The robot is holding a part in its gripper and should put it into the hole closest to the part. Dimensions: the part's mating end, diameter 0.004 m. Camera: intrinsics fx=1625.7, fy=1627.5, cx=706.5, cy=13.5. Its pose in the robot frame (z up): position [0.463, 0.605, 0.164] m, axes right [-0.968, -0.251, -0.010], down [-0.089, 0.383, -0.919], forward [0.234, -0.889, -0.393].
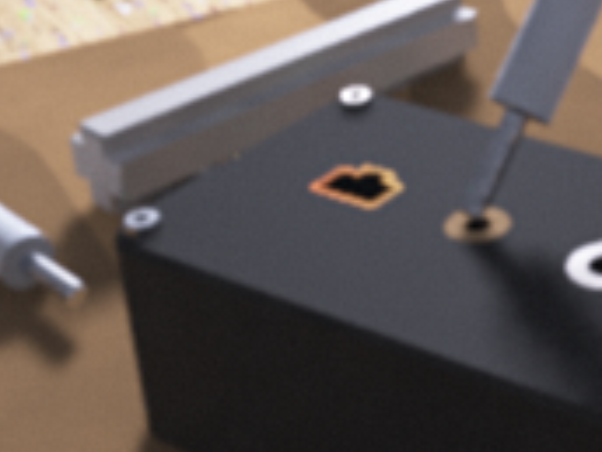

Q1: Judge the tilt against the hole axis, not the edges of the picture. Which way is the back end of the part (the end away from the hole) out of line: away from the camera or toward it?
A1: Away from the camera

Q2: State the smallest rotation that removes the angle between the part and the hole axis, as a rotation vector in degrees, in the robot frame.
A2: [-39, 16, 0]

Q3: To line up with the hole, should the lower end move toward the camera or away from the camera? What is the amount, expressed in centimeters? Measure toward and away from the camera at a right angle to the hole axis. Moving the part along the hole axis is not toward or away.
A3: Toward, 0.1 cm

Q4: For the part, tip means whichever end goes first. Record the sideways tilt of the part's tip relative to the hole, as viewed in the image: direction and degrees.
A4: Left, 29°

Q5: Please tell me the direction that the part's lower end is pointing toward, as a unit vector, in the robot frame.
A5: [0.26, 0.62, -0.74]

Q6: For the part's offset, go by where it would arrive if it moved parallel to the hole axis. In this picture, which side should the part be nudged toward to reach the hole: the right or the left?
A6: It should be nudged toward the right.

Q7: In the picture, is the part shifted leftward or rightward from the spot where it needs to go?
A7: It's shifted leftward.

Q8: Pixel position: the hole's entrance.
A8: [477, 224]

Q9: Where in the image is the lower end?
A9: [469, 217]

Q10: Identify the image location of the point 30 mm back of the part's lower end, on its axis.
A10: [550, 42]

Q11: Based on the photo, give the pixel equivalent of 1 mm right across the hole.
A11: 6.6

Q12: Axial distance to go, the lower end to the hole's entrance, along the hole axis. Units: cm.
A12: 0.1 cm

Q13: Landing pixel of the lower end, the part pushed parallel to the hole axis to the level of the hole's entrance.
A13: [470, 223]

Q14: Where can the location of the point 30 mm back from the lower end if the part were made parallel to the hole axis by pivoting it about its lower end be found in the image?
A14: [455, 39]
